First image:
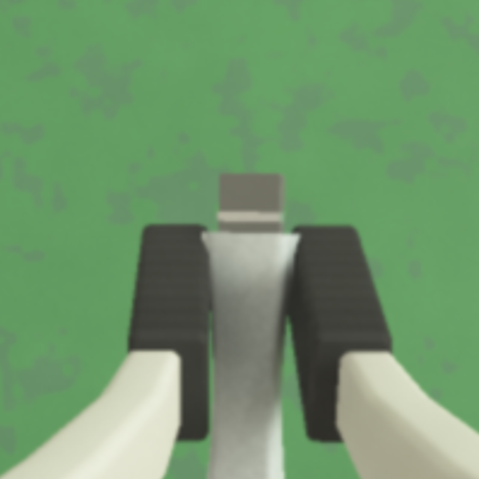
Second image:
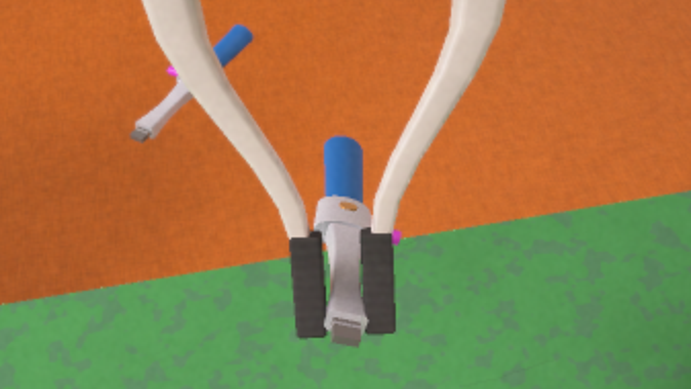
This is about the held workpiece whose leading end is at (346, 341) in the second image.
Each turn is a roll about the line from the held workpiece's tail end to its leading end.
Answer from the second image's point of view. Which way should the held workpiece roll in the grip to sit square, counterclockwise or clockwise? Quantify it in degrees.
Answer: counterclockwise, 18°
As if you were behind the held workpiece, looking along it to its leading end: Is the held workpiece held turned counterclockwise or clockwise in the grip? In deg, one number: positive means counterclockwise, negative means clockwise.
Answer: 18
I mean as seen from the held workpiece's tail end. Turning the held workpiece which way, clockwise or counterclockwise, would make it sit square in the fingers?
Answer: clockwise
